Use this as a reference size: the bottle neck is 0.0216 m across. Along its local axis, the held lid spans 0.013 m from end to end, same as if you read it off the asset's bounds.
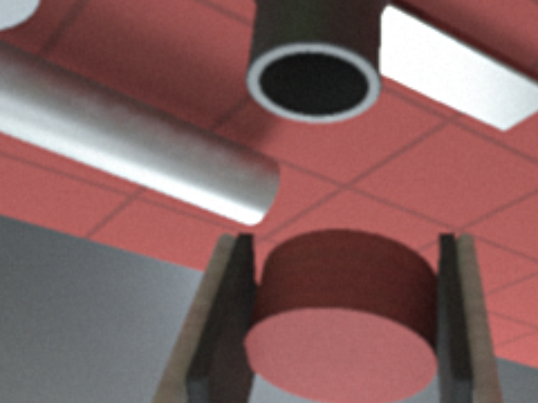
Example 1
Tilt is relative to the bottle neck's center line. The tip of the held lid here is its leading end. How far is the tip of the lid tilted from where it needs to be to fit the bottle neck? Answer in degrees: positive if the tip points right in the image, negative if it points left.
+5°
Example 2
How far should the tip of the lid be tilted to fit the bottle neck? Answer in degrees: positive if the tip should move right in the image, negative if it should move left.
-5°
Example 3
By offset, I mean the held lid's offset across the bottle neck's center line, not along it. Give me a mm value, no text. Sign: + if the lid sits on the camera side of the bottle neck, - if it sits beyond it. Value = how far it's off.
-13.4
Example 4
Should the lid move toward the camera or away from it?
toward
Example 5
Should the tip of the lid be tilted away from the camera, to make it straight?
No
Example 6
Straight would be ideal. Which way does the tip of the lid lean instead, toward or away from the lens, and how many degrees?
Away from the lens, 11°
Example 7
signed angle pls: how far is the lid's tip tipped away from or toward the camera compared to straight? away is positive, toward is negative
+11°
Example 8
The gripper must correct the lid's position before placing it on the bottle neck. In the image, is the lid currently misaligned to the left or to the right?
To the right
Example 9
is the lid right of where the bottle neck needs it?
yes
